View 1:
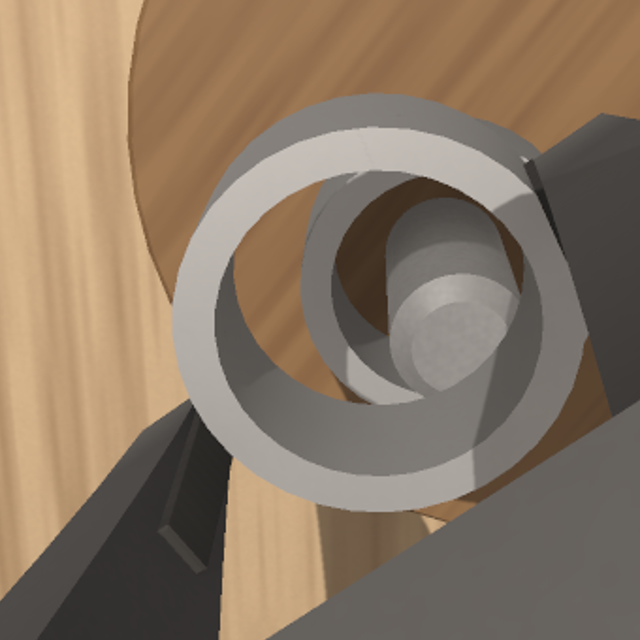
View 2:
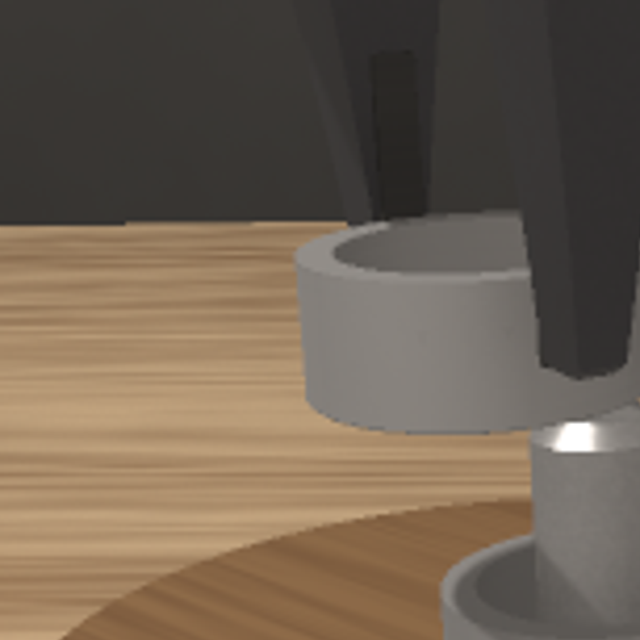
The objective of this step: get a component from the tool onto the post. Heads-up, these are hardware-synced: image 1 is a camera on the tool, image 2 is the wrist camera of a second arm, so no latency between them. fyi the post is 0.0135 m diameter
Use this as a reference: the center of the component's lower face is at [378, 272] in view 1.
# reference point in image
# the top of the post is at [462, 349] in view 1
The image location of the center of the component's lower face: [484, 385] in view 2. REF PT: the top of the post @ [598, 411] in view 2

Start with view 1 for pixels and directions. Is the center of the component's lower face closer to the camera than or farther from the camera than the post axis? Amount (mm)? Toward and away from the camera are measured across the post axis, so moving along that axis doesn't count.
Closer, 10.2 mm
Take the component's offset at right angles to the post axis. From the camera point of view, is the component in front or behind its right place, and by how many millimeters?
In front, 10.2 mm
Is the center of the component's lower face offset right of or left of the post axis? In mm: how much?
Left, 6.7 mm
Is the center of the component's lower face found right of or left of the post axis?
Left
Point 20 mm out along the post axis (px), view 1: [481, 449]
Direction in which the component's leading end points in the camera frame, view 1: [0.00, -0.30, 0.95]
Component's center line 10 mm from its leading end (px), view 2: [477, 278]
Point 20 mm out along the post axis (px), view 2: [589, 203]
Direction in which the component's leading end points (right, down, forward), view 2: [0.03, 0.97, 0.24]
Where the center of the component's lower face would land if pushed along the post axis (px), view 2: [487, 435]
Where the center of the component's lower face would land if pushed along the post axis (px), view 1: [378, 255]
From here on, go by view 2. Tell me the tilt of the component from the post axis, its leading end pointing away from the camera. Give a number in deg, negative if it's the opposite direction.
+0.6
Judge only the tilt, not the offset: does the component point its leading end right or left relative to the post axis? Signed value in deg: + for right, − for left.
+0.1
